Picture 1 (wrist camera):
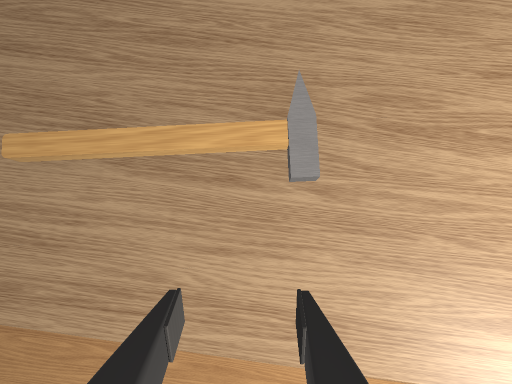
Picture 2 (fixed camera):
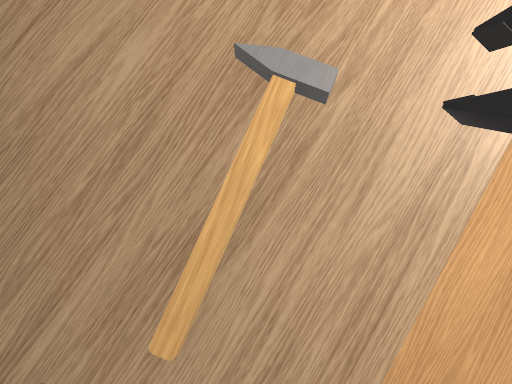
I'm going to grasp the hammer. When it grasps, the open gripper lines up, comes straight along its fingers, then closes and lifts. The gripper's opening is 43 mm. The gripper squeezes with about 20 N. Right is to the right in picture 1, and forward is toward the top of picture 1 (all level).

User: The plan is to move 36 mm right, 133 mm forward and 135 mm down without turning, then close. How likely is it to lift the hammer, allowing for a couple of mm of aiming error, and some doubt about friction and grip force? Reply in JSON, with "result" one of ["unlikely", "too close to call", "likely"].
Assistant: {"result": "too close to call"}
